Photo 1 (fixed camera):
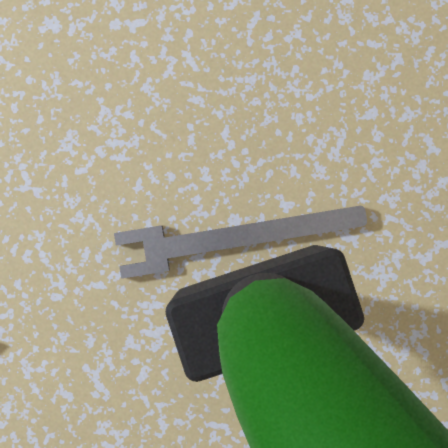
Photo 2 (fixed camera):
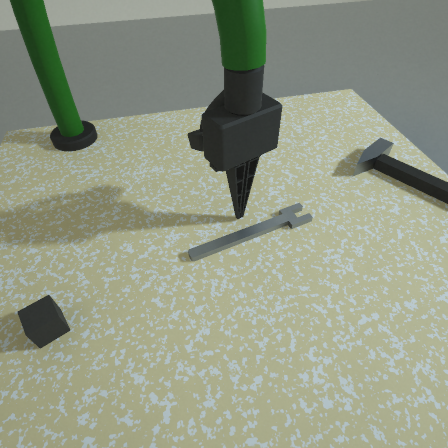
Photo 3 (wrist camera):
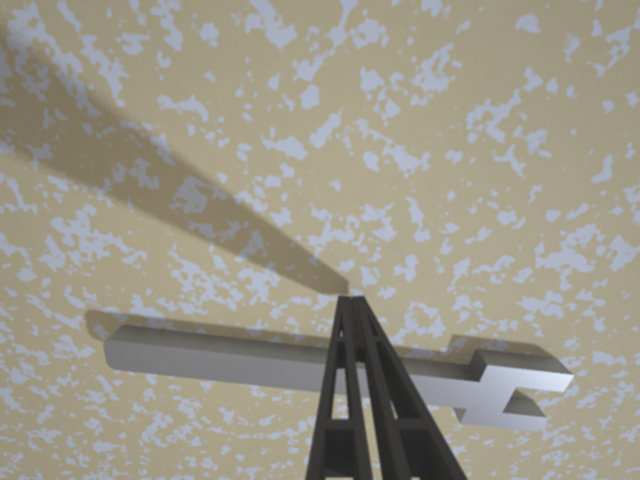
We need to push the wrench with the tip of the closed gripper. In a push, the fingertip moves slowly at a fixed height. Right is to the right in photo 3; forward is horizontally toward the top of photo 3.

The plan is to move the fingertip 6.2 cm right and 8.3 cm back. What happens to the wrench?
It slides, and turns clockwise by about 20° (seen from above).
